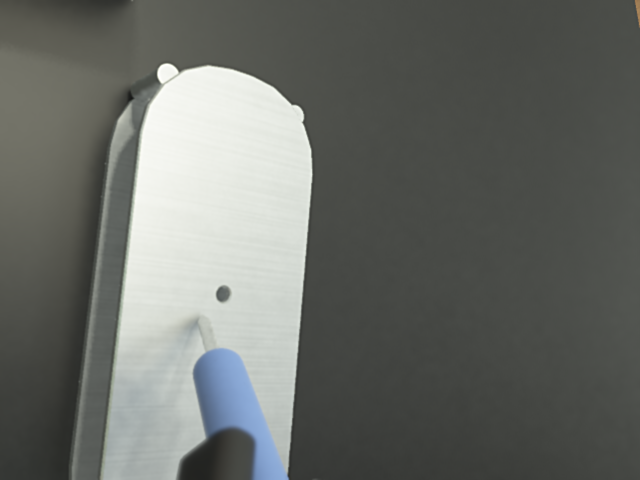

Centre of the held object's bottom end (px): [202, 315]
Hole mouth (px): [223, 294]
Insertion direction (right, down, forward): [-0.62, 0.05, 0.79]

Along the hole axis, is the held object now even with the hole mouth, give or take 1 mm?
Yes
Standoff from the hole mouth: 0.2 mm
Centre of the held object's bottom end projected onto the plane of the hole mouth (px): [201, 315]

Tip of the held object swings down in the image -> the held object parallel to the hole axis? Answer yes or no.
Yes

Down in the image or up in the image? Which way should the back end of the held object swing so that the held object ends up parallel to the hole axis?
Up

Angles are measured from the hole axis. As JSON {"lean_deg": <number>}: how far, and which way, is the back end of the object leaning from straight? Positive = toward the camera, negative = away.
{"lean_deg": 19.2}

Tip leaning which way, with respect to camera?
Away from the camera.

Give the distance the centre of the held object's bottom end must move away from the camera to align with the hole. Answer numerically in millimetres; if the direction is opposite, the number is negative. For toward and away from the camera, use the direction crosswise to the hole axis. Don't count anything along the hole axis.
5.1
